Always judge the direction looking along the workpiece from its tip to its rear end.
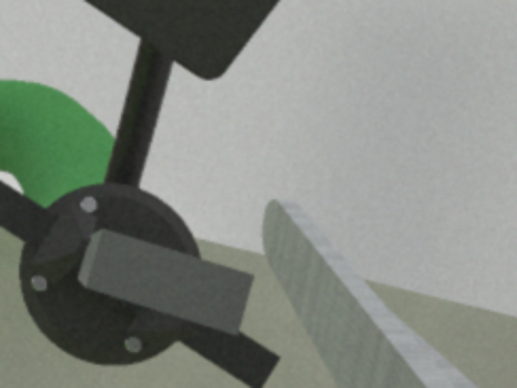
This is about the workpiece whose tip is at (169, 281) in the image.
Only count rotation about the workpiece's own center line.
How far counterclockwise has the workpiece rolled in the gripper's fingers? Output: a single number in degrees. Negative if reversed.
16

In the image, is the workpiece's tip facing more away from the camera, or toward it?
Toward
